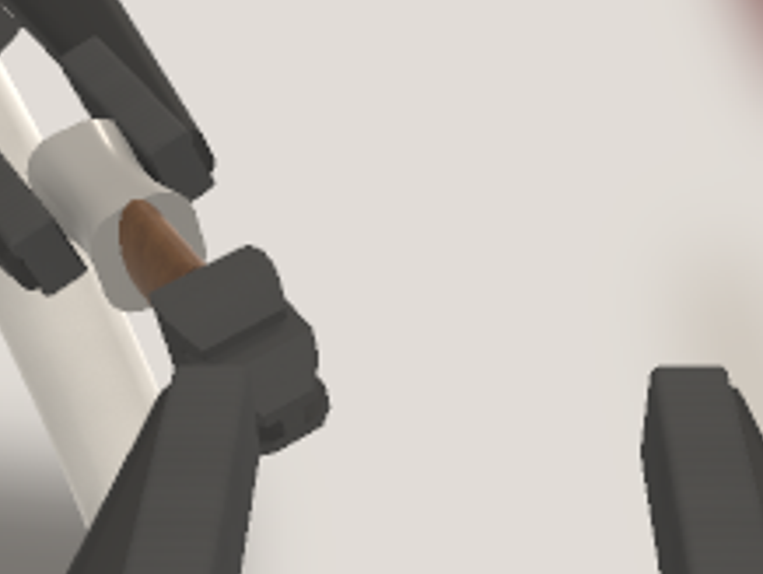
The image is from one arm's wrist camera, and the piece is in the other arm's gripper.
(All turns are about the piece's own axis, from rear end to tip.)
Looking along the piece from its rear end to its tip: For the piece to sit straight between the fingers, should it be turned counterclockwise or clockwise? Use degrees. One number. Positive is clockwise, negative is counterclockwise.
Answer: 9.8

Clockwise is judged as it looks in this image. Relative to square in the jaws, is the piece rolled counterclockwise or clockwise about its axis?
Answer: clockwise

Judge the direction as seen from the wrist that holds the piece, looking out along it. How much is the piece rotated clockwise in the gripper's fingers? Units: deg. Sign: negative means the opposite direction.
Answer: -9.8
